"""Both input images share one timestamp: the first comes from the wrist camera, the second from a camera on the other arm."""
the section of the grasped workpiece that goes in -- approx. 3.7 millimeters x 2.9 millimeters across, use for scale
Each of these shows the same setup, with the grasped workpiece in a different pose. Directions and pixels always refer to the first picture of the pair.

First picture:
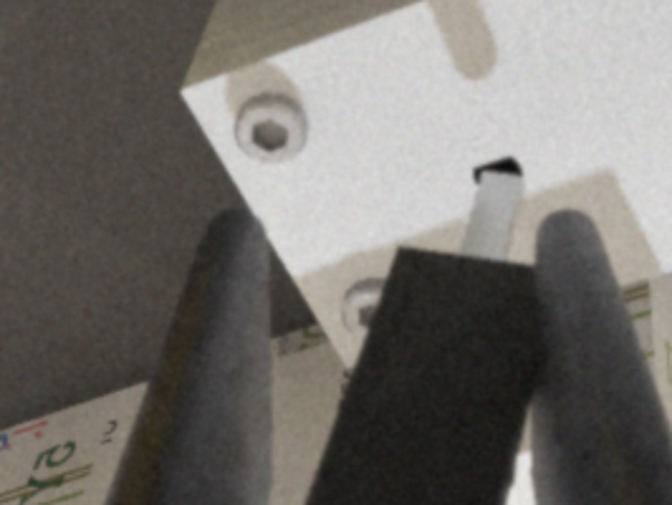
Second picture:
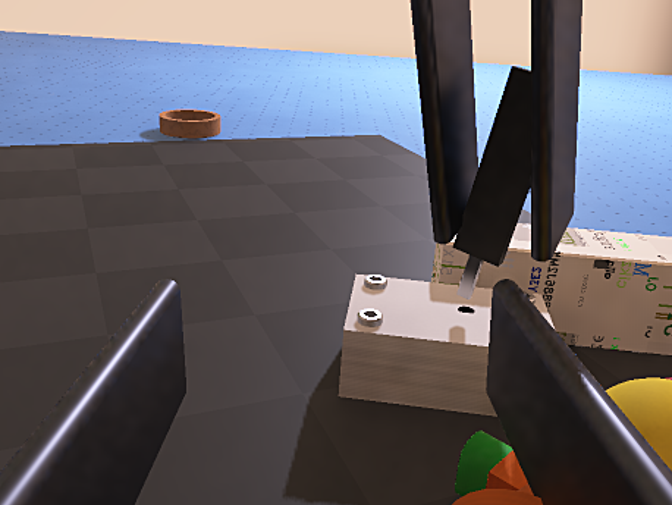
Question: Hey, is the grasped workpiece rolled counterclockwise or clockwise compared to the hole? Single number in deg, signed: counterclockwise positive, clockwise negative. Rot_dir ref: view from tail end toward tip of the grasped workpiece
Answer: -24.7
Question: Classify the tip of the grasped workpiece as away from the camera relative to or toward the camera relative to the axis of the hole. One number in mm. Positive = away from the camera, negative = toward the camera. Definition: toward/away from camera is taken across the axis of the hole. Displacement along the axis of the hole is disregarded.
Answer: -2
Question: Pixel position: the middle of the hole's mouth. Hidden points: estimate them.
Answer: [497, 174]
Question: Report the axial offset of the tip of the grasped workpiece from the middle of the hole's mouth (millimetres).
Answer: 5 mm

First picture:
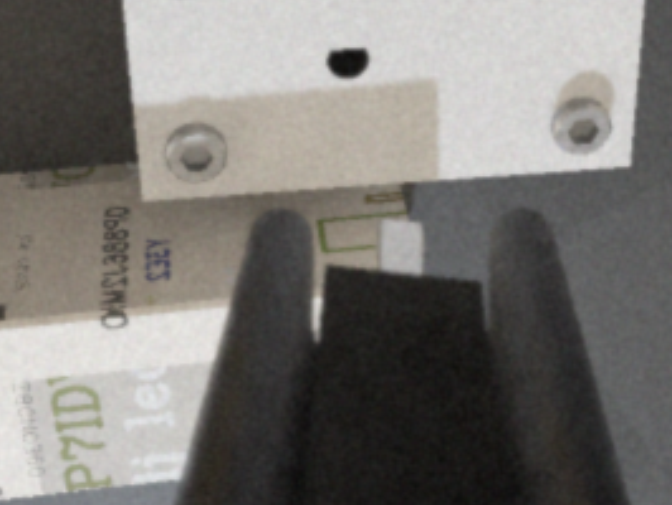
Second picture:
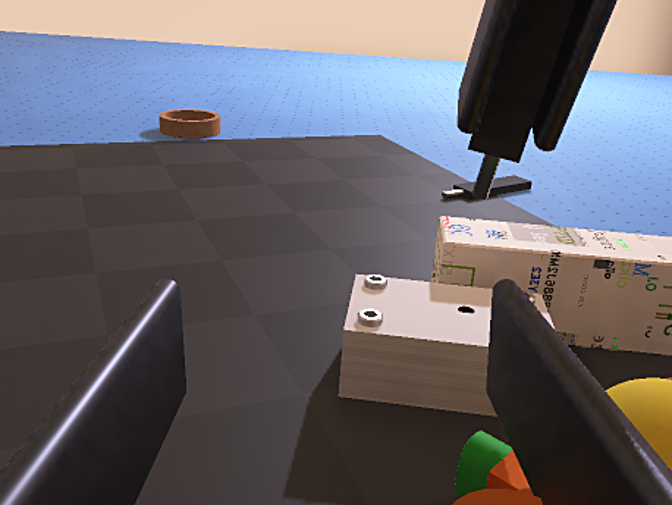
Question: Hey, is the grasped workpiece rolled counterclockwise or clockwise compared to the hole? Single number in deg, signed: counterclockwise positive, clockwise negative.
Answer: -7.9
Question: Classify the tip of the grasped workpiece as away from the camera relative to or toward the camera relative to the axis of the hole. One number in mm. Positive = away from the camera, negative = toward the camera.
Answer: 0
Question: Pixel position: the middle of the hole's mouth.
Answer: [348, 60]
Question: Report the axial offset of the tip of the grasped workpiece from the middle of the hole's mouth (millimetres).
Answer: 29 mm

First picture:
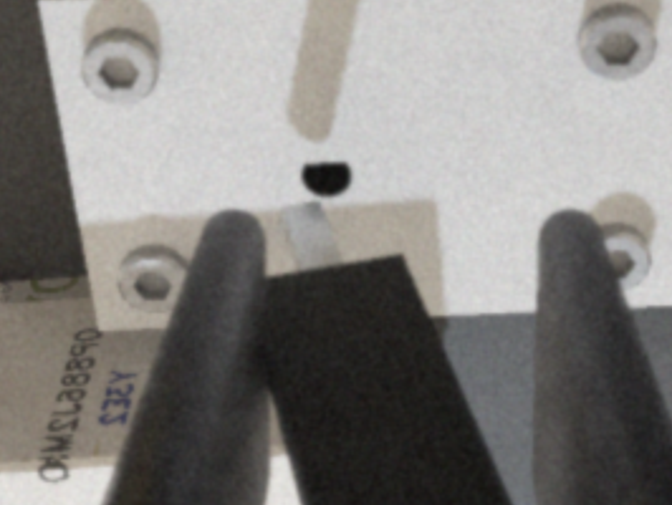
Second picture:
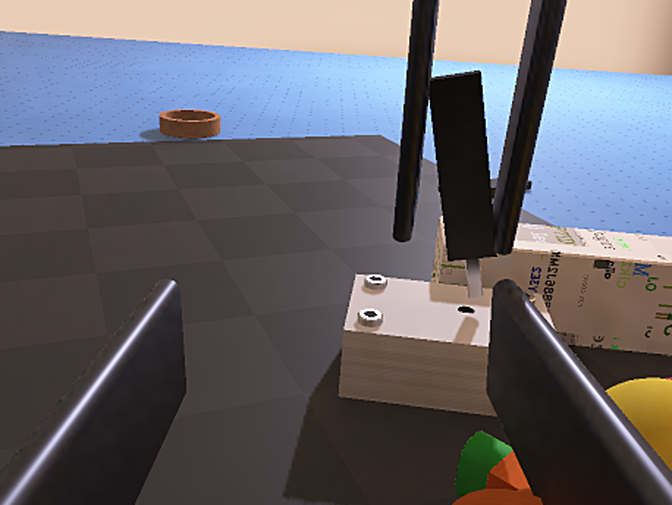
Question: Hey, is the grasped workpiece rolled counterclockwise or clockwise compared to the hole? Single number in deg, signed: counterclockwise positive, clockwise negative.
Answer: -0.3
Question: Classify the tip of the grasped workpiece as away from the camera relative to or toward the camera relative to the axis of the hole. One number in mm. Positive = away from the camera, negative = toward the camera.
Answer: 2
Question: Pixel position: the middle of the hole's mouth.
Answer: [326, 176]
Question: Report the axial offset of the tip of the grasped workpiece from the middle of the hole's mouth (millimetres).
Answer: 3 mm
